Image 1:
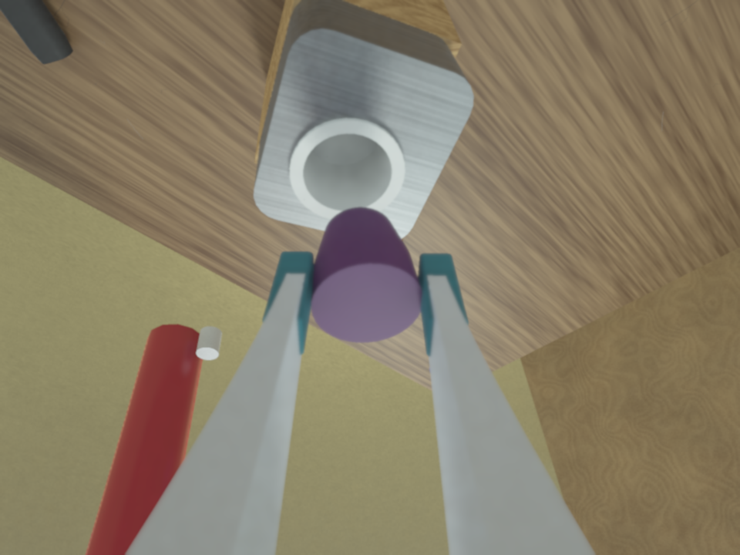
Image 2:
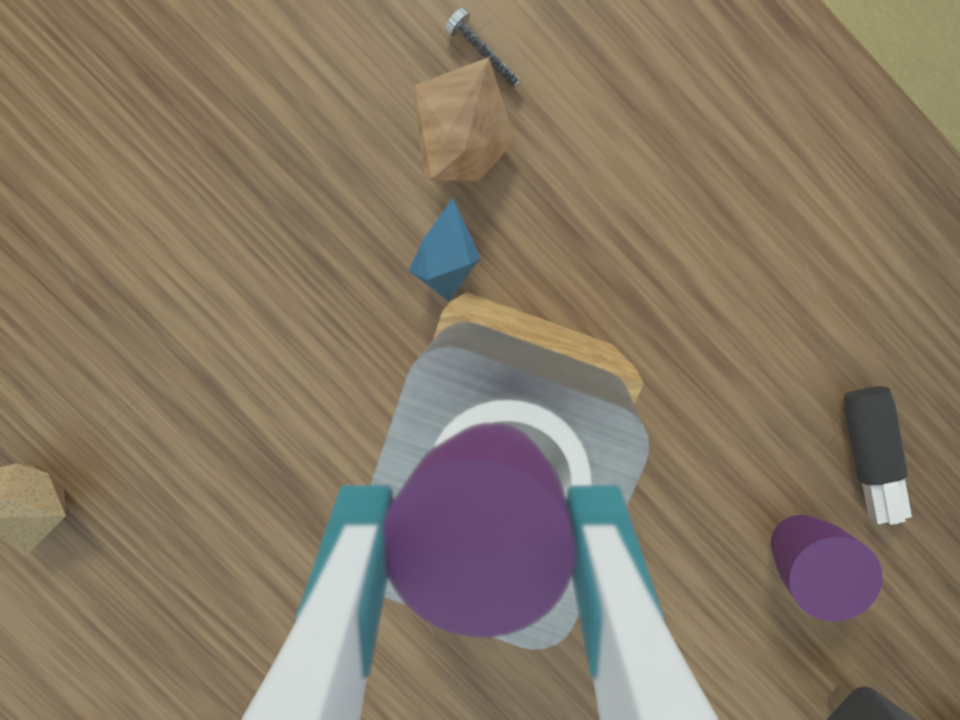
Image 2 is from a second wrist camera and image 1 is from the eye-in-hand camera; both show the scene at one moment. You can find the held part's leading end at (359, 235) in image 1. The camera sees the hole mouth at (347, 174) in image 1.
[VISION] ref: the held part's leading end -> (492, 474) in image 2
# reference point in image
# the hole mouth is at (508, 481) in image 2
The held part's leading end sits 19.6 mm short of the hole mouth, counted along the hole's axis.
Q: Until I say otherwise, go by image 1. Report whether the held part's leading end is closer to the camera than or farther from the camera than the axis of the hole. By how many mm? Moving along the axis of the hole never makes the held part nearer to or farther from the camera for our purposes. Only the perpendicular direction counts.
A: 10 mm farther
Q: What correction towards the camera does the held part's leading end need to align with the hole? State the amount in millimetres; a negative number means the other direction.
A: 10
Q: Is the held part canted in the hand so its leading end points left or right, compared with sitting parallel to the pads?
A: Left
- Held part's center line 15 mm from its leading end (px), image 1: (363, 268)
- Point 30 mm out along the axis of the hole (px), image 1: (354, 232)
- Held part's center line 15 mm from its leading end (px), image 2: (485, 508)
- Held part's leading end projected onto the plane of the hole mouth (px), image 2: (498, 440)
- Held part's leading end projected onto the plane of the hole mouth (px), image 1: (354, 199)
